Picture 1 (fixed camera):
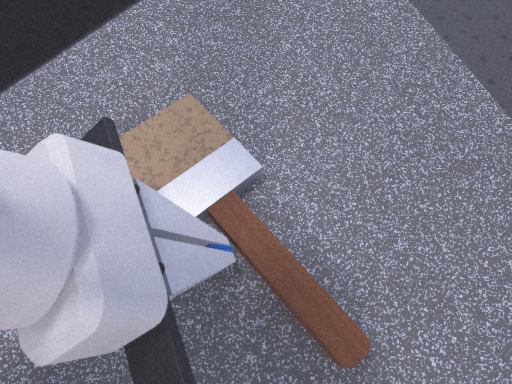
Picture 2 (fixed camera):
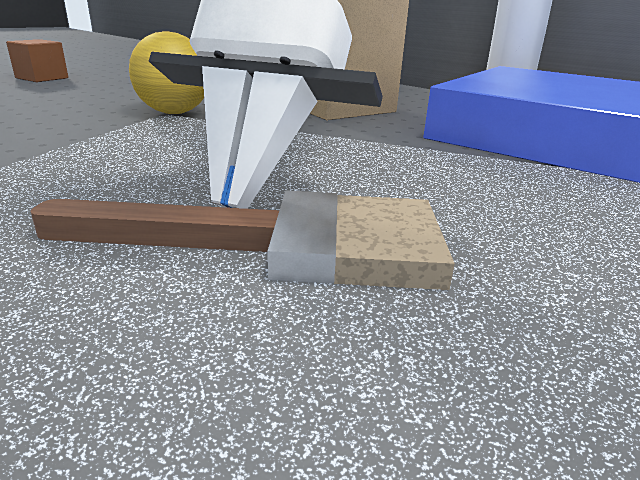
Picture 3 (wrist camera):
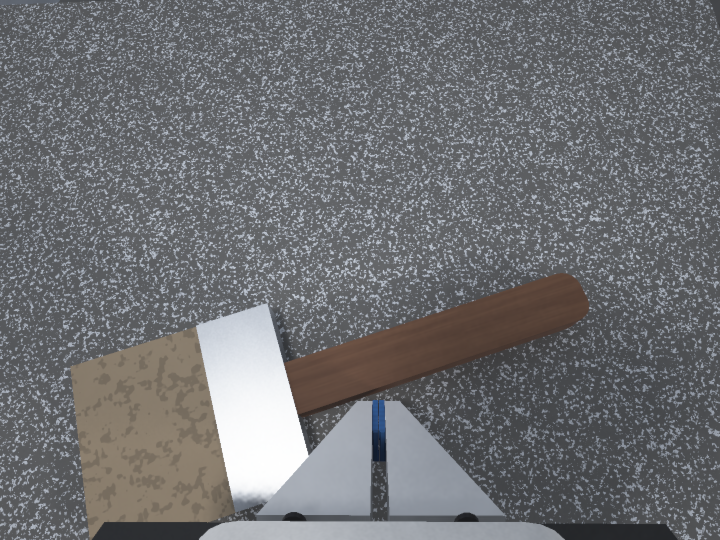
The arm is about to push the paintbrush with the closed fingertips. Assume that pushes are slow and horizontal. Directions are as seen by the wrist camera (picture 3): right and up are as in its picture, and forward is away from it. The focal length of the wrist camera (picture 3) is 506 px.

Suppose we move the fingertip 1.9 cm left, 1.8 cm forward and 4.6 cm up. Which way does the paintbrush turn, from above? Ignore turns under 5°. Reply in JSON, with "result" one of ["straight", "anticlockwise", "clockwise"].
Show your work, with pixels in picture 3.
The push goes from [378, 413] to [326, 276].
In picture 3, it goes mostly up.
The center of mass is at [280, 395].
The push's line passes right of the center of mass.
Pushing up, right of the center of mass, turns it counterclockwise.
Answer: {"result": "anticlockwise"}
